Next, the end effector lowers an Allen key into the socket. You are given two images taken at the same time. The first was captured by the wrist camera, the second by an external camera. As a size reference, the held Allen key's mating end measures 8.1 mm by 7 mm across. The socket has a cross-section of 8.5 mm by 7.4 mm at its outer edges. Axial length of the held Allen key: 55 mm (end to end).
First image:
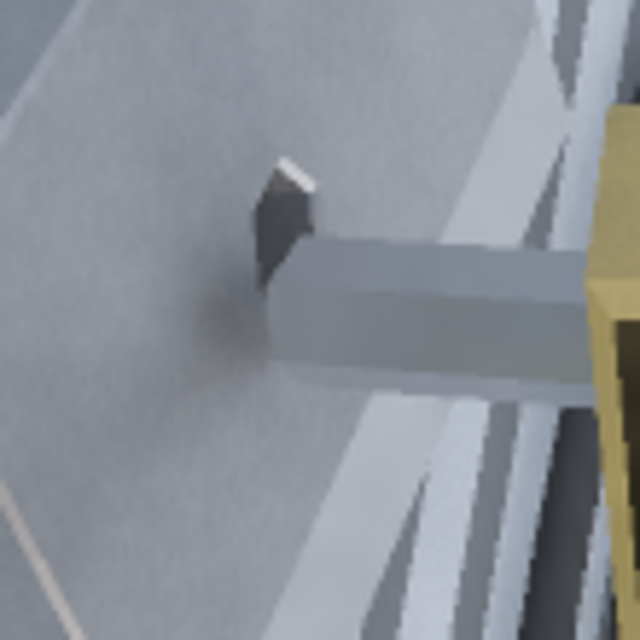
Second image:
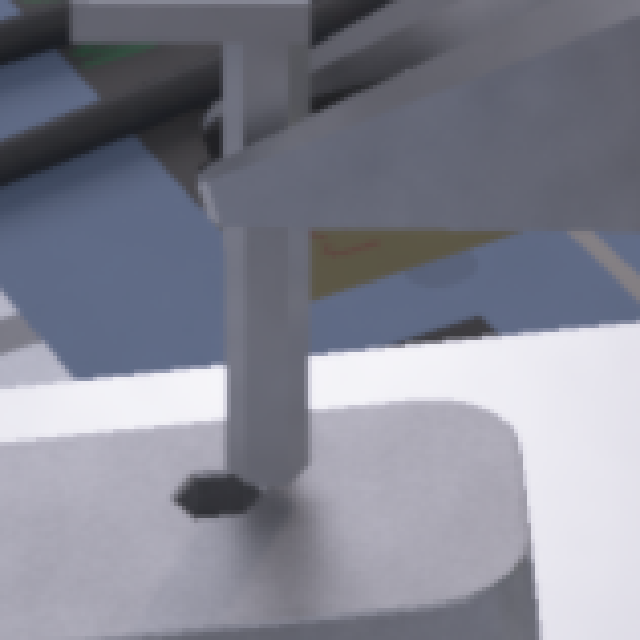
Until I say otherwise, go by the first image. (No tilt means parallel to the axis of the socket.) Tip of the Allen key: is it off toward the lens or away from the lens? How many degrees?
Away from the lens, 4°
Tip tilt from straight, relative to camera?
4° away from the camera.
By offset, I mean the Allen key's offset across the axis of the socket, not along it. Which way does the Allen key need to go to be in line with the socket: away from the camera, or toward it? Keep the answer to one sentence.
It needs to go away from the camera.
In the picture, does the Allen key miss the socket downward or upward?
It misses downward in the picture.
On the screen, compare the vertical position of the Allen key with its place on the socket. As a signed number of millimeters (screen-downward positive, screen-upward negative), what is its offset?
+4 mm
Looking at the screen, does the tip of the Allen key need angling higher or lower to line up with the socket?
Lower
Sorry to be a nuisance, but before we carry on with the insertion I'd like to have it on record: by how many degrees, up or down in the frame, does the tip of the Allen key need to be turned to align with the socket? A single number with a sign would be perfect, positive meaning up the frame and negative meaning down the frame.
-4°
